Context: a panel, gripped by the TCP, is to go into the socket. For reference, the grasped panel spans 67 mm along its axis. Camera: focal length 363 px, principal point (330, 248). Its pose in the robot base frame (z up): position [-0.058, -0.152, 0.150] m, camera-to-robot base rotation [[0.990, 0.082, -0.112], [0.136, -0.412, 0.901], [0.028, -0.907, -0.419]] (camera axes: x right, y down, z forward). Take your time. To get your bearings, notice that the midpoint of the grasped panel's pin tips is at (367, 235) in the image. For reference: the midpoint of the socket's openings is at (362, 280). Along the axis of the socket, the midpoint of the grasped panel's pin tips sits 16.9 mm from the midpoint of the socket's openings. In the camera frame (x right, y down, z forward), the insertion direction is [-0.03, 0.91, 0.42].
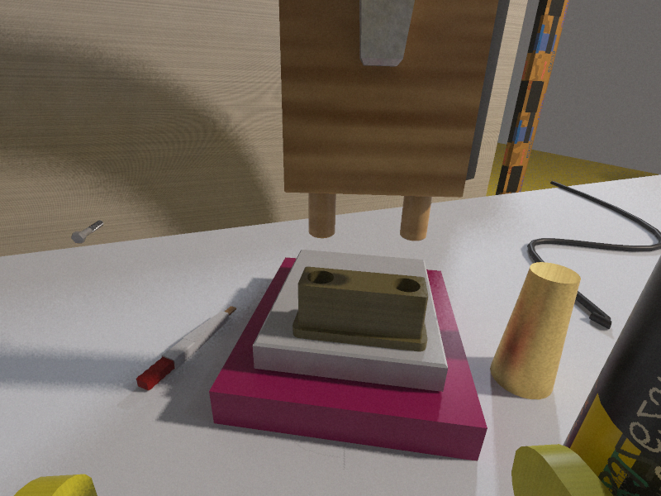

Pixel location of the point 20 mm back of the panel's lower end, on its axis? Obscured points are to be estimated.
(371, 173)
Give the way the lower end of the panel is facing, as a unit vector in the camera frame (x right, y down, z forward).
[-0.03, 0.91, 0.42]
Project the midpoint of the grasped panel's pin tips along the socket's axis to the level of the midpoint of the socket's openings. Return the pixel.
(363, 280)
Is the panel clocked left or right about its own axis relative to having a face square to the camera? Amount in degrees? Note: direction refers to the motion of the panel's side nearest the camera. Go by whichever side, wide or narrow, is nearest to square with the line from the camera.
6° right
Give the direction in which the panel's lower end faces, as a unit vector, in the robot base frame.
[0.00, 0.00, -1.00]
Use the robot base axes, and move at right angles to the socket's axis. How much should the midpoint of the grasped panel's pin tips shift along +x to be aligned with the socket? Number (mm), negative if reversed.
-0.3
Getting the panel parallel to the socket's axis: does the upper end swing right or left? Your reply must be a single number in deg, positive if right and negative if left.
0
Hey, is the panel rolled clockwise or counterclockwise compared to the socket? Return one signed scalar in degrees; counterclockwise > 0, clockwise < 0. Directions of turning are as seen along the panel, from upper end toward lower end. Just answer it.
7
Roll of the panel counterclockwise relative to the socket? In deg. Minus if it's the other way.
7
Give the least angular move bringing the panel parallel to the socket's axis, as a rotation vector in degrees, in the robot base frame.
[0, 0, 0]
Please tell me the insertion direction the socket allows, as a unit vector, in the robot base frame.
[0.00, 0.00, -1.00]
